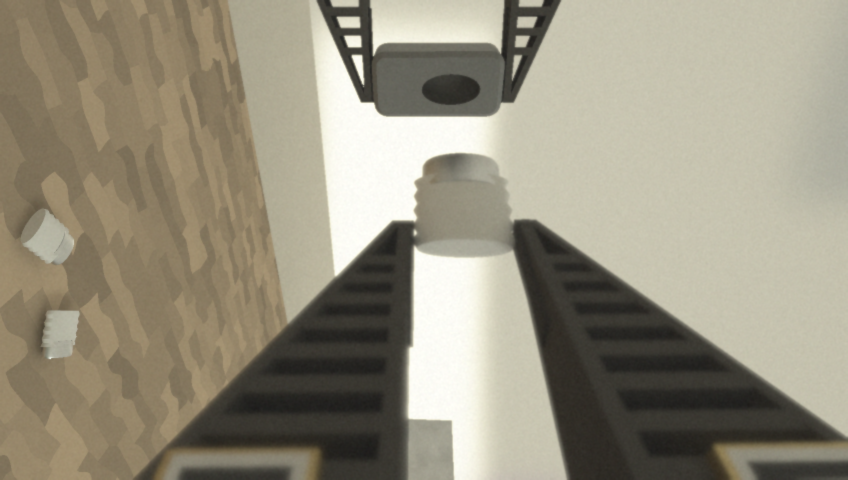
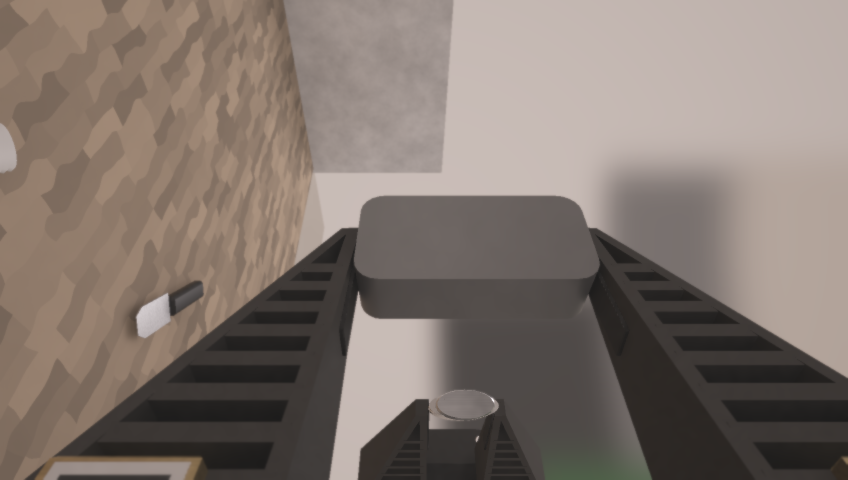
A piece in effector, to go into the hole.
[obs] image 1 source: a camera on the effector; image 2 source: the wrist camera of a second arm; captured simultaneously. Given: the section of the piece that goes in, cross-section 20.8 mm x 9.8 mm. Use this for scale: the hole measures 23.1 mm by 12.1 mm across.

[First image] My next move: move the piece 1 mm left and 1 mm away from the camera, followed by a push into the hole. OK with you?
Not yet. That move goes the wrong way. Tilt the piece's tail end 5° right and 21° towards the camera, pivoting on its leading end. Shift the piece 1 mm right and 1 mm away from the camera. Then slide it straight in.
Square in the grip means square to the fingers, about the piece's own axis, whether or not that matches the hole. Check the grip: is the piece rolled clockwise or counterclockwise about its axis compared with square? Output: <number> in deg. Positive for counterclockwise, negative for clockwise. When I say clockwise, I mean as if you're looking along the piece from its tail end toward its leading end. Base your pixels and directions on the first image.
0
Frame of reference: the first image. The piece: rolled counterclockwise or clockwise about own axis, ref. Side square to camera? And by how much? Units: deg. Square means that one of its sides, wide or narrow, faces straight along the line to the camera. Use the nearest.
clockwise, 6°
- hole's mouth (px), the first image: (451, 89)
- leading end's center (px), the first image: (460, 164)
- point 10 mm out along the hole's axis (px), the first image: (452, 98)
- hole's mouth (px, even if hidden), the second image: (489, 276)
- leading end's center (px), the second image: (465, 404)
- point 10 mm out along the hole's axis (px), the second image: (485, 300)
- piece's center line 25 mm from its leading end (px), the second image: (459, 408)
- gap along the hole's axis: 68 mm
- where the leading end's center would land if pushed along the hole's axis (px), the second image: (483, 279)
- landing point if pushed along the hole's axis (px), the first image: (447, 87)
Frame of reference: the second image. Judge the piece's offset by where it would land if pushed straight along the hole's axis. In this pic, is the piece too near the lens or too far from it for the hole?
Too near
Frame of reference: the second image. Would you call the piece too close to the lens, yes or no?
Yes
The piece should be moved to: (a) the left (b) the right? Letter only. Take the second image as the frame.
b
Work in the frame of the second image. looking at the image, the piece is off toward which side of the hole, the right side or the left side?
the left side
